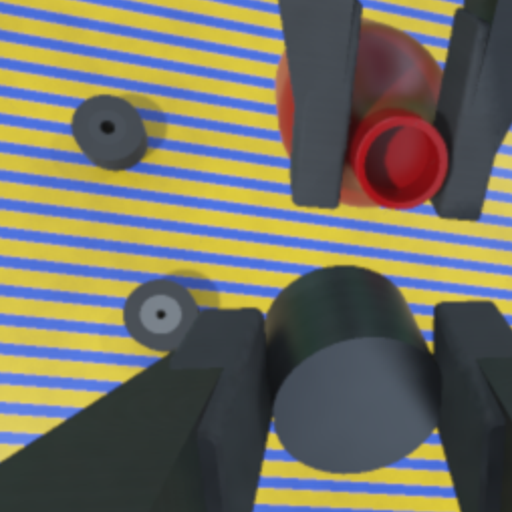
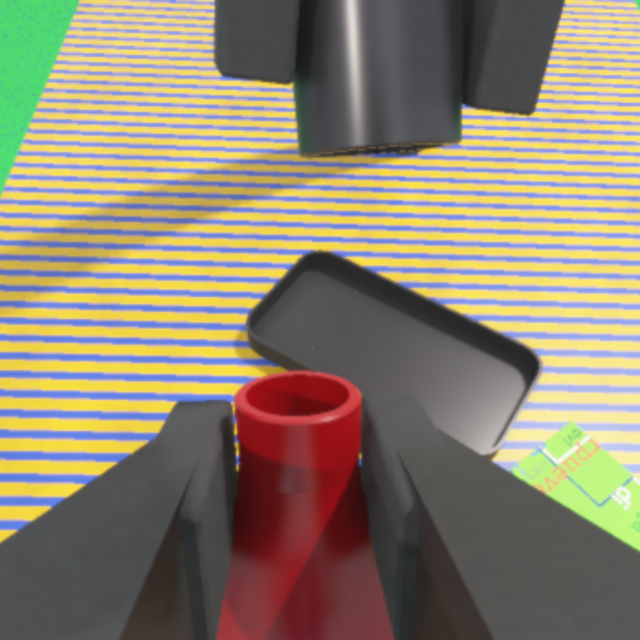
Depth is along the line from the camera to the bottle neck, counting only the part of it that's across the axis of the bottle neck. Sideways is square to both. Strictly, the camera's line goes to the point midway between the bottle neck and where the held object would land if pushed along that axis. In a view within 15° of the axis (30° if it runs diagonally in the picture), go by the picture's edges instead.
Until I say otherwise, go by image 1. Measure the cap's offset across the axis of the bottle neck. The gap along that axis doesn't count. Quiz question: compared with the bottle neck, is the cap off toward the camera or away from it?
Away from it
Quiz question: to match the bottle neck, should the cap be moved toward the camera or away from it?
Toward it
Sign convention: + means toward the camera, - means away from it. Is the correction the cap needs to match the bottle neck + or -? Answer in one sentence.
The correction is +.
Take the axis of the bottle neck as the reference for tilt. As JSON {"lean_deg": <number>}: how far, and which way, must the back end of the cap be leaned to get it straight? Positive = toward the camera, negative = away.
{"lean_deg": 7}
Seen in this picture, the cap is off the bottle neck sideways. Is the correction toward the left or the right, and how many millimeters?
Toward the right, 20.3 mm
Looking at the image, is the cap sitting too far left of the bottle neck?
Yes
